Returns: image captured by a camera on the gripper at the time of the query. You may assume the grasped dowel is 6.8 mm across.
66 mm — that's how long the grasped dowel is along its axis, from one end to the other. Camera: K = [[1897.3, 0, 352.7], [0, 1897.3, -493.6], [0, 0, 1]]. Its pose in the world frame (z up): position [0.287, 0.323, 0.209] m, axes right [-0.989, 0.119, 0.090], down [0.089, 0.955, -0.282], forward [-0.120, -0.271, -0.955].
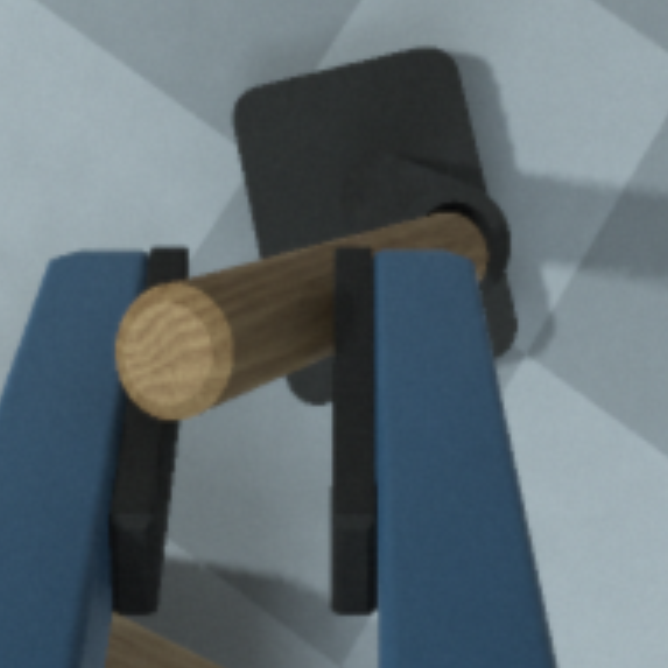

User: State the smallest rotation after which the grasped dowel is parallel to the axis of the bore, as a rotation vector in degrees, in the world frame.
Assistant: [-3, -21, 0]
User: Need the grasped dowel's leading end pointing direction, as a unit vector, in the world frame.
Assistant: [-0.36, 0.05, -0.93]
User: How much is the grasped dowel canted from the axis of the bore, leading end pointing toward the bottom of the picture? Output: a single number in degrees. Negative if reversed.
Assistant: 1
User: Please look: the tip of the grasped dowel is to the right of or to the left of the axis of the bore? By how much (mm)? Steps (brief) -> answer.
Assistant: Leading end at (450,254), bore at (454,242)
Gap along the axis ≈ 10.8 mm
Pushed straight in, it lands at (434,243)
Its miss has a component of 20.9 px left
Scale that way ≈ 10.88 px/mm
Offset = 20.9 / 10.88 = 1.9 mm
Answer: 1.9 mm left
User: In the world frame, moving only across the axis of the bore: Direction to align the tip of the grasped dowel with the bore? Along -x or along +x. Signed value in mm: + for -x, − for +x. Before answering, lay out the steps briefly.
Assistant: Move right ≈ 1.9 mm, along [-0.99, 0.12, 0.00]
Move toward the bottom of the picture ≈ 0.0 mm, along [0.12, 0.99, 0.00]
x: 1.9 × -0.99 + 0.0 × 0.12 = -1.9 mm
Answer: 1.9
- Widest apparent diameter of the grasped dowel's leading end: 63 px
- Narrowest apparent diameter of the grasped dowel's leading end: 57 px
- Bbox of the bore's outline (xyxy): [416, 202, 493, 284]
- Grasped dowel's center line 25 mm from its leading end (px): (371,282)
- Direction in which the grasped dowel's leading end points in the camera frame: [0.28, 0.28, 0.92]
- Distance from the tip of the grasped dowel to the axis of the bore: 1.9 mm
